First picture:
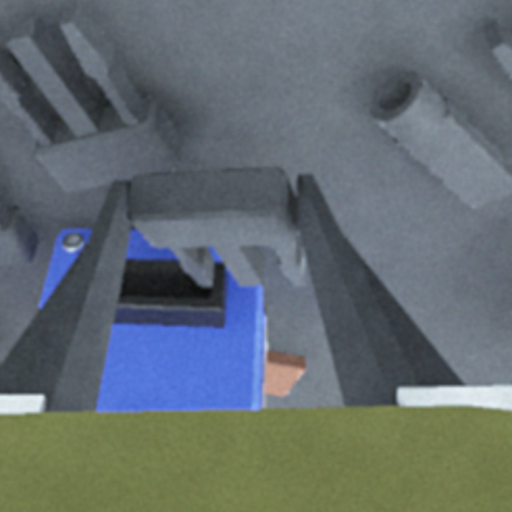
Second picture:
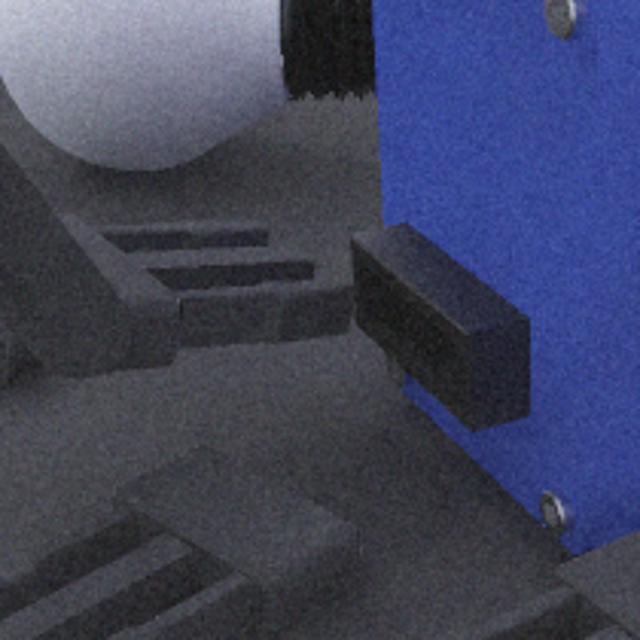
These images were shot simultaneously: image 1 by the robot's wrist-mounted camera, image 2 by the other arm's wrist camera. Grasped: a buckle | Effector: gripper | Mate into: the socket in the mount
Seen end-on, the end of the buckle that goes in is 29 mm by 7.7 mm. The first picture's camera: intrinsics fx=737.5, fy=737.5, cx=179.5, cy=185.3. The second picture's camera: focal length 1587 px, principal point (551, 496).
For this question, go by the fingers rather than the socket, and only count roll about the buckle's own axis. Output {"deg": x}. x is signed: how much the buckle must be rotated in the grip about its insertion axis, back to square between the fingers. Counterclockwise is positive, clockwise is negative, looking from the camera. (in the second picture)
{"deg": 6}
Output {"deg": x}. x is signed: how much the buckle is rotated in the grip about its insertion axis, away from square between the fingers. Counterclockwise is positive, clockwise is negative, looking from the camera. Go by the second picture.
{"deg": -6}
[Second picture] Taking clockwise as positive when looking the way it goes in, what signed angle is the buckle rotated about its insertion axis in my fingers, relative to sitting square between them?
6°
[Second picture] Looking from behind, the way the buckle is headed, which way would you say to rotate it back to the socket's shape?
Counterclockwise.
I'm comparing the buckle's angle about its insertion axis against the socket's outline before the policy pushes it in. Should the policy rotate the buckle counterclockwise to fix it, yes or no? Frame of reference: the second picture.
Yes.
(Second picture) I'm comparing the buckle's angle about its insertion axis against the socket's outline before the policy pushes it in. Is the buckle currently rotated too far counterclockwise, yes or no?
No.
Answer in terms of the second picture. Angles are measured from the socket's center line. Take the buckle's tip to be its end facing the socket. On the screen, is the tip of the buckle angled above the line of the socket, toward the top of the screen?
No
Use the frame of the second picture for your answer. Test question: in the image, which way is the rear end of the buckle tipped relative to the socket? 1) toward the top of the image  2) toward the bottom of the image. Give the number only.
1
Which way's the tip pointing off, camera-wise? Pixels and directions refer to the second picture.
Away from the camera.
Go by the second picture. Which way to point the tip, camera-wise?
Toward the camera.
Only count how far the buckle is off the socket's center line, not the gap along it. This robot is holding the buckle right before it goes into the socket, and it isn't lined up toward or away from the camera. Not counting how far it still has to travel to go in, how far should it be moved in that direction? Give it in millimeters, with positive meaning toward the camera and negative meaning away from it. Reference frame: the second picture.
+22.8 mm
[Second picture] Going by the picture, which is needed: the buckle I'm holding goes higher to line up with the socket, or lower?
lower
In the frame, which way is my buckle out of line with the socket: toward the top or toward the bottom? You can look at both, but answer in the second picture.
top
